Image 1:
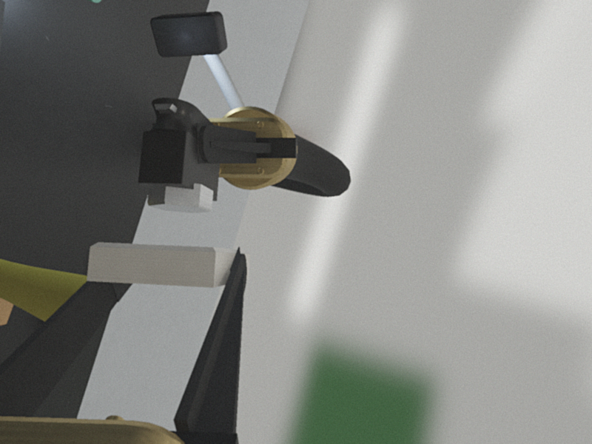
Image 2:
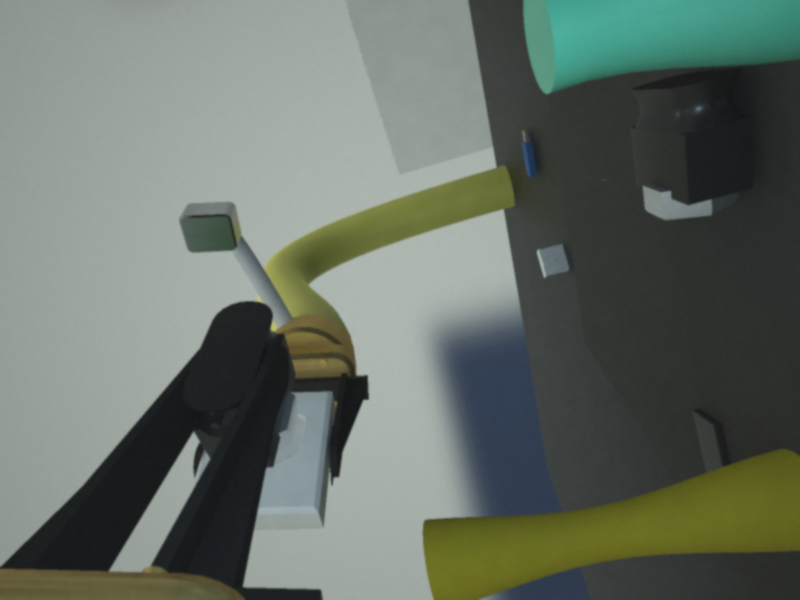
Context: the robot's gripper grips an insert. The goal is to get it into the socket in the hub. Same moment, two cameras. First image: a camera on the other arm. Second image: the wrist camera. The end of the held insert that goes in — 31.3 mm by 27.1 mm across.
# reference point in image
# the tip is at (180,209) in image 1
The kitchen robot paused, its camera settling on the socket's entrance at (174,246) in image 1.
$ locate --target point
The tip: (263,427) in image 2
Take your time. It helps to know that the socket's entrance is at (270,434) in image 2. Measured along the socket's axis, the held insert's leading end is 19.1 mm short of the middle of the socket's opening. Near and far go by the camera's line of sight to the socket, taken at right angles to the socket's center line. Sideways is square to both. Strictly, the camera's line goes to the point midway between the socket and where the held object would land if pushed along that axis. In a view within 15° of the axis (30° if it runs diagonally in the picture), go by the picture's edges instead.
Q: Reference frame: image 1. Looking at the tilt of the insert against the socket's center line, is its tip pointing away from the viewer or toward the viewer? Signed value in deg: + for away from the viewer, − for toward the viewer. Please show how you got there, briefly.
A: Tip at (180,209)
30 mm back along its center line: (185,151)
If it were straight, that would be at (184,151)
The difference has a component of 0.2 px away from the viewer
At about 0.52 px/mm, that's 0.2 / 0.52 = 0.4 mm
Its tail end leans asin(0.4 / 30) = 1° that way, so its tip points toward the viewer
=> -1

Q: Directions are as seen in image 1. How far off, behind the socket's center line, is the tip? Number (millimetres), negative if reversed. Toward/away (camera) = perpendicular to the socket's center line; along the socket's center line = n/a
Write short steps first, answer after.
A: Image 1: tip at (180,209), socket at (174,246)
Image 2: tip at (263,427), socket at (270,434)
Let g be the gap along the axis, d the offset away from image 1's camera, and s the offset to the right in image 1
s ≈ 1.4 mm
In image 1 it looks 19.0 mm out along the axis: 1.0 g - 0.01 d = 19.0
In image 2 it looks 3.8 mm out along the axis: 0.58 g - 0.81 d + 0.03 s = 3.8
Solving: g = 19.1 mm, d = 9.0 mm
=> 9.0

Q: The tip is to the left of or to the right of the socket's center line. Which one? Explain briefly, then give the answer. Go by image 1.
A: Tip at (180,209), socket at (174,246)
Gap along the axis ≈ 19.1 mm
Pushed straight in, it lands at (177,246)
Its miss has a component of 3.0 px to the right
Scale that way ≈ 2.16 px/mm
Offset = 3.0 / 2.16 = 1.4 mm
=> right

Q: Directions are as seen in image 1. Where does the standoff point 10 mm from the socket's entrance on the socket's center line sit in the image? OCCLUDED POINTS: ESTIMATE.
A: (175,225)

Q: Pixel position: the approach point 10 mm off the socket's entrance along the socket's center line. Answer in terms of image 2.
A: (266,421)

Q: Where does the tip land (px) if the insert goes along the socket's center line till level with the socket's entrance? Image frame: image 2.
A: (272,452)
